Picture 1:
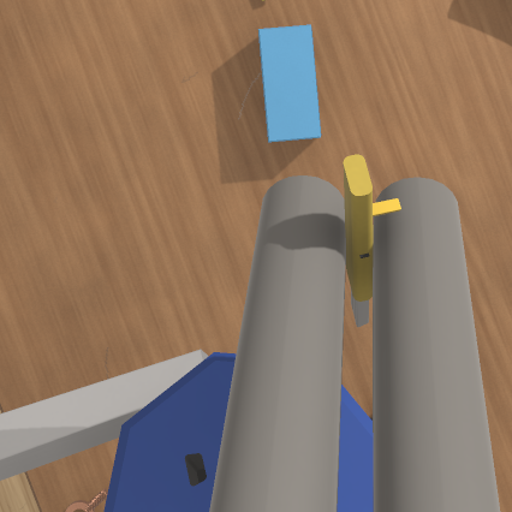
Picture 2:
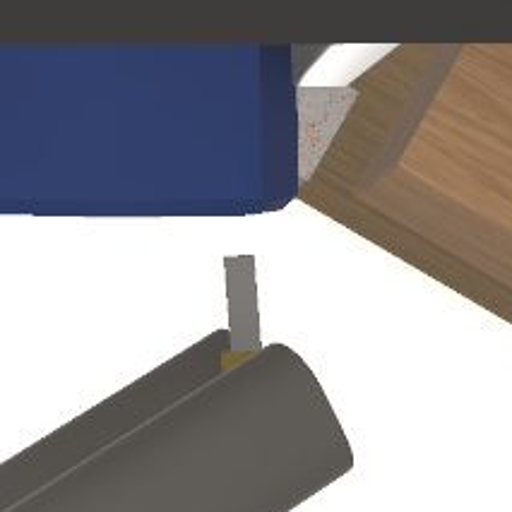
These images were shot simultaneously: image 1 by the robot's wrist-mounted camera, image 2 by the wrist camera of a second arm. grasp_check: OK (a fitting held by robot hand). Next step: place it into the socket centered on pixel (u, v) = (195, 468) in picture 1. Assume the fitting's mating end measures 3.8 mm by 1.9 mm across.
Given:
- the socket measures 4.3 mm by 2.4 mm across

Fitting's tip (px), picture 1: [360, 314]
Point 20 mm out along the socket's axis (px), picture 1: [170, 438]
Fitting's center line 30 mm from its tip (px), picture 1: [358, 212]
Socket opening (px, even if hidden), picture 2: [159, 212]
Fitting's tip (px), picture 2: [237, 256]
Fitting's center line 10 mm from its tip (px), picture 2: [244, 339]
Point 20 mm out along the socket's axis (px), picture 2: [160, 405]
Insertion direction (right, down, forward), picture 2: [0.00, -1.00, 0.07]
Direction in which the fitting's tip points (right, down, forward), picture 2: [-0.07, -1.00, 0.06]
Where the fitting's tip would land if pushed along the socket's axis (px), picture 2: [237, 202]
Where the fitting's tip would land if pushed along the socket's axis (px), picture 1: [359, 328]

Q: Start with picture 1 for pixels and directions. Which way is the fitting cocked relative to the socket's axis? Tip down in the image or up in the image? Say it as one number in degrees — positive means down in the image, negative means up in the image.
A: +4

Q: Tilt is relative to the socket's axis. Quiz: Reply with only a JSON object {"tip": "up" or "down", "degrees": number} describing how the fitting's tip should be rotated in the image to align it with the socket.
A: {"tip": "up", "degrees": 4}

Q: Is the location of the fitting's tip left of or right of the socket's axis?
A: Right

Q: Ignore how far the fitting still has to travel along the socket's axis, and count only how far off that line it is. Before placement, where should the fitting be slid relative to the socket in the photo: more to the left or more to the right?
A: It should be slid more to the left.

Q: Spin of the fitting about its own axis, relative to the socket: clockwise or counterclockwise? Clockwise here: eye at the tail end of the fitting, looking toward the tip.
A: Clockwise

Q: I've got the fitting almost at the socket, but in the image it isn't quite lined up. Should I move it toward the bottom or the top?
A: bottom

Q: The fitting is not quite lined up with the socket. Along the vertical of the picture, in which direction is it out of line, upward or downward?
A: Upward

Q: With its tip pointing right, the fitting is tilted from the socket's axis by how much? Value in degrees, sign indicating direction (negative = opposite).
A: +1
